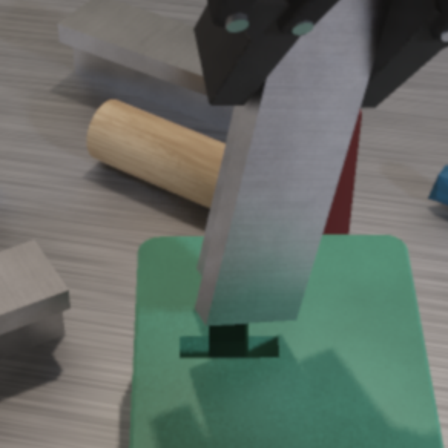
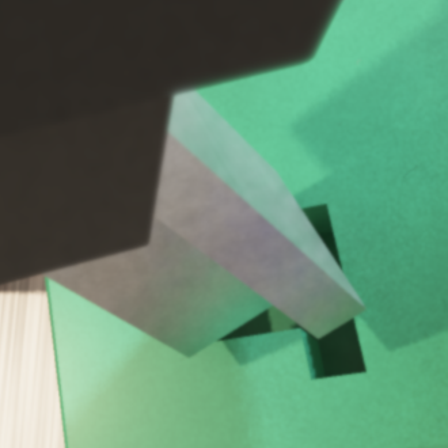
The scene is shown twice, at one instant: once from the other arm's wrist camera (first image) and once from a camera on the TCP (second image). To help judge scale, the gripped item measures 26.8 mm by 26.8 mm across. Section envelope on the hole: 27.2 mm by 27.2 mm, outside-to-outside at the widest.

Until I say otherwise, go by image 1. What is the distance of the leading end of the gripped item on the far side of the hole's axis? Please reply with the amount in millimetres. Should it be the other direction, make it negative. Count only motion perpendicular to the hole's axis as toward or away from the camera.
0

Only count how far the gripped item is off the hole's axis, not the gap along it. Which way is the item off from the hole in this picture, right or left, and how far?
Right, 1 mm

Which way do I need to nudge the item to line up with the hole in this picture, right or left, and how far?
Left, 1 mm

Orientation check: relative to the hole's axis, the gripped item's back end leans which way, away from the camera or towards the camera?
away

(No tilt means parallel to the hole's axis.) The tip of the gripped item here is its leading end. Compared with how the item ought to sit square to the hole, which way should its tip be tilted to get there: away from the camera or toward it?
Away from the camera

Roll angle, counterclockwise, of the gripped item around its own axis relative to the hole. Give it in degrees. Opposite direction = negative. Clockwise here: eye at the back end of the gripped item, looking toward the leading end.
20

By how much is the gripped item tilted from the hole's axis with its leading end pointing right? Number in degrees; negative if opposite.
-11

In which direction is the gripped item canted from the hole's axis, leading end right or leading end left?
left
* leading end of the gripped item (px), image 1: [232, 294]
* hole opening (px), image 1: [228, 322]
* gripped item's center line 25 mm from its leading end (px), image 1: [252, 214]
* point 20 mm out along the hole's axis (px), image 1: [229, 269]
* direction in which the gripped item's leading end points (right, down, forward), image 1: [-0.19, 0.79, 0.58]
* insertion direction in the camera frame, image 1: [0.02, 0.68, 0.73]
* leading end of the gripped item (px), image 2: [245, 284]
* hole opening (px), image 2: [260, 299]
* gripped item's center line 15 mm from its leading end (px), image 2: [201, 251]
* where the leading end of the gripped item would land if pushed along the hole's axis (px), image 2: [257, 293]
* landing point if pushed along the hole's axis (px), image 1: [231, 322]
